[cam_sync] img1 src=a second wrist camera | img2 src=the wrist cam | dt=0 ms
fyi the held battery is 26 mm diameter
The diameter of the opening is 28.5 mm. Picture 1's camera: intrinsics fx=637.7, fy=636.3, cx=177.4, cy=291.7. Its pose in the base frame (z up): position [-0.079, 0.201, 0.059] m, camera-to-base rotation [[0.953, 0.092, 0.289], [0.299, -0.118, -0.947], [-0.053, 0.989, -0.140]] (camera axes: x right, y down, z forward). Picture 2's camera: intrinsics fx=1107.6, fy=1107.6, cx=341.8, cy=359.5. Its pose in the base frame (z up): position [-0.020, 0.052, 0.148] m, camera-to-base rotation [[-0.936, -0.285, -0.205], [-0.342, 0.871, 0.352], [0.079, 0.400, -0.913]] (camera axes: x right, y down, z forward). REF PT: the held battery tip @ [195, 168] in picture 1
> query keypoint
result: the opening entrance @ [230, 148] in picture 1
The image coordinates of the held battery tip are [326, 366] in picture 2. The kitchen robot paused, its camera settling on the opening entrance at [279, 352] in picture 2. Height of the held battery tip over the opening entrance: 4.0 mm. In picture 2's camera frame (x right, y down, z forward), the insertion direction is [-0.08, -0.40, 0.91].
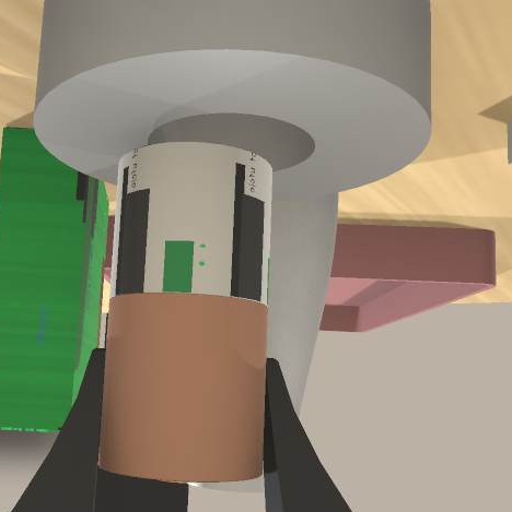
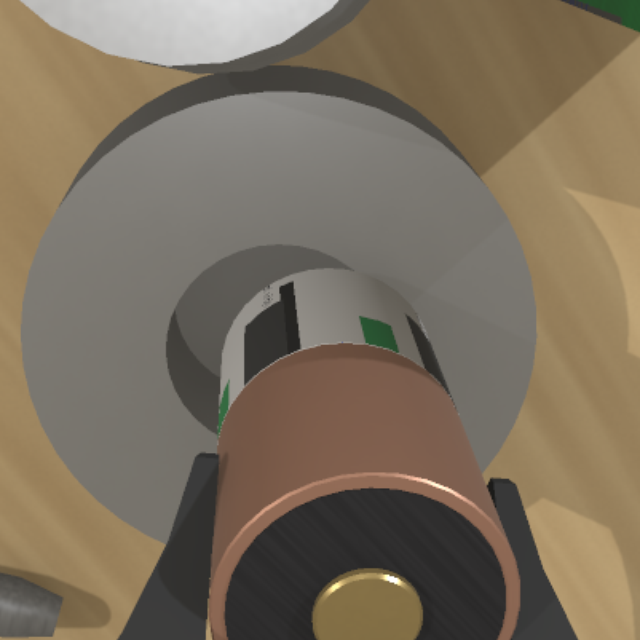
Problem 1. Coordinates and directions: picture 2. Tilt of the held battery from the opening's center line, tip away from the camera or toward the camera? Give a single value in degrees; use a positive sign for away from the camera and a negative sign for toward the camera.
0
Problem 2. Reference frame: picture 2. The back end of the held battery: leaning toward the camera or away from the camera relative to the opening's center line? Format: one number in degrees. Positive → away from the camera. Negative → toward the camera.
0
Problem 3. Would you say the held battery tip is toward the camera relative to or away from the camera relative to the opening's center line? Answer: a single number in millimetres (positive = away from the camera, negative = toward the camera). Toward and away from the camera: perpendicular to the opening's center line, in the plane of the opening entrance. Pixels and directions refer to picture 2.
1.0
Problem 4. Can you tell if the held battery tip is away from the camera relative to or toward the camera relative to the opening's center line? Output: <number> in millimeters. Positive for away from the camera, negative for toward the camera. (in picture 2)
1.0
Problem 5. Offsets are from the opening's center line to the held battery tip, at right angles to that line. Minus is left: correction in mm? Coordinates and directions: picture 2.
-5.7 mm
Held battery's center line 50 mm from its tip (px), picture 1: [180, 470]
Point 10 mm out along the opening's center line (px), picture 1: [227, 204]
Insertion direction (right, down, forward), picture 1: [0.05, -0.99, 0.14]
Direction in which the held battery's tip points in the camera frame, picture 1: [0.05, -0.99, 0.14]
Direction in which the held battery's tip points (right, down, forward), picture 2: [-0.08, -0.40, 0.91]
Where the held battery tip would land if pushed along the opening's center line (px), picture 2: [324, 353]
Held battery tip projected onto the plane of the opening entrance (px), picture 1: [196, 145]
